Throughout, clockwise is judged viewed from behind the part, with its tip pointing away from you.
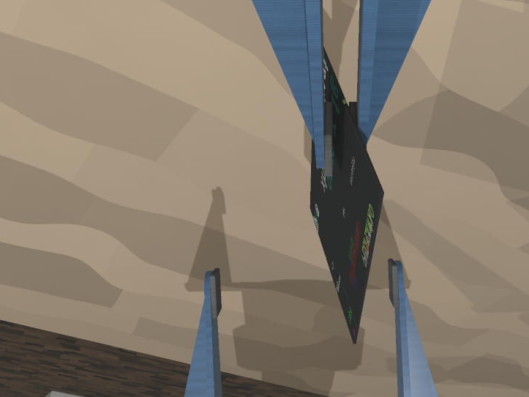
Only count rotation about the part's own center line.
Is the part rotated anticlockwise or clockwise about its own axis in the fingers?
Anticlockwise

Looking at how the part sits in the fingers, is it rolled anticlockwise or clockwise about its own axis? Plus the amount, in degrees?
Anticlockwise, 17°

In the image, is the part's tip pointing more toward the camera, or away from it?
Away
